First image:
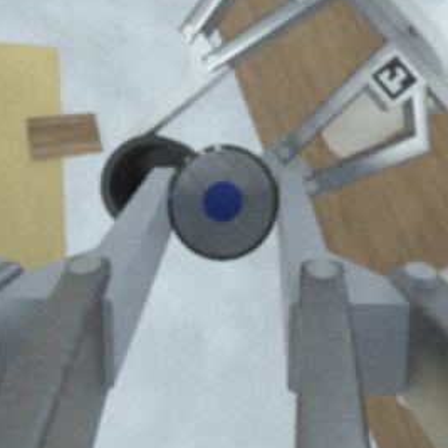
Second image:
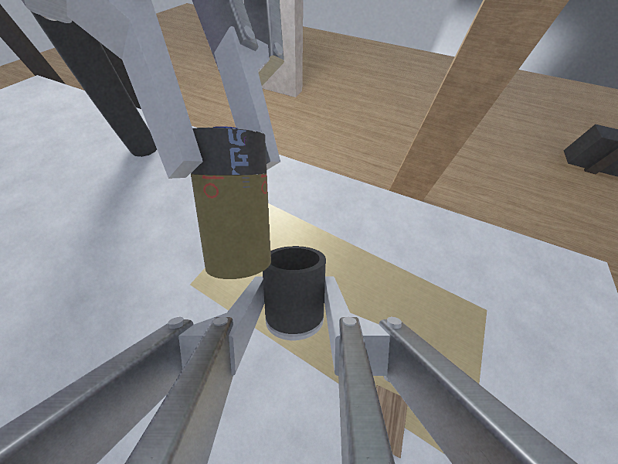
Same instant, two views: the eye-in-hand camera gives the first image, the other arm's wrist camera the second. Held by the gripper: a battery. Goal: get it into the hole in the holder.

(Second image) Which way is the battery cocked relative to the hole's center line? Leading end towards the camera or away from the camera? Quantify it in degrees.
0°
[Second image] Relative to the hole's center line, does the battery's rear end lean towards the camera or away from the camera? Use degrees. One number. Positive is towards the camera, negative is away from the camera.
0
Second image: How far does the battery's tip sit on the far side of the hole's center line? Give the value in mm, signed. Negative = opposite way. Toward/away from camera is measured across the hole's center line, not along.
-18
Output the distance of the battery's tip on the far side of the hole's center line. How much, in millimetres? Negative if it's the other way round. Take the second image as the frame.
-18
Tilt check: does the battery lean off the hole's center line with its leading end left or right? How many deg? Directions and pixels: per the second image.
0°
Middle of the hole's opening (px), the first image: (147, 182)
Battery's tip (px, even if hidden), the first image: (233, 191)
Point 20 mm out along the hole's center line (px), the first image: (132, 183)
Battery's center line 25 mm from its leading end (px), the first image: (229, 195)
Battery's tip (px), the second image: (239, 263)
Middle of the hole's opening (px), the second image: (294, 257)
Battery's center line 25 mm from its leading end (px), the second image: (233, 204)
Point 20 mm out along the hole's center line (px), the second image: (293, 221)
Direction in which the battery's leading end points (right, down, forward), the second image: [-0.01, 0.95, 0.31]
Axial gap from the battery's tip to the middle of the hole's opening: 7 mm
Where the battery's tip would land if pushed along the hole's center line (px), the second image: (241, 279)
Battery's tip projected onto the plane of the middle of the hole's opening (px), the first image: (235, 190)
